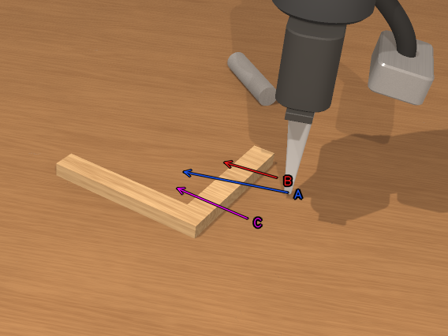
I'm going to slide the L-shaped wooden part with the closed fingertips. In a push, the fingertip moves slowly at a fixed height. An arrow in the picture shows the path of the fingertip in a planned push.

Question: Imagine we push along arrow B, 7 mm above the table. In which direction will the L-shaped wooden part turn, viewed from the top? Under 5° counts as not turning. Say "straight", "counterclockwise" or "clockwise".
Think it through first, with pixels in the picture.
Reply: The push goes from (276, 177) to (224, 162).
In the picture, it goes mostly left.
The center of mass is at (176, 189).
The push's line passes above the center of mass.
Pushing left, above the center of mass, turns it counterclockwise.
Answer: counterclockwise
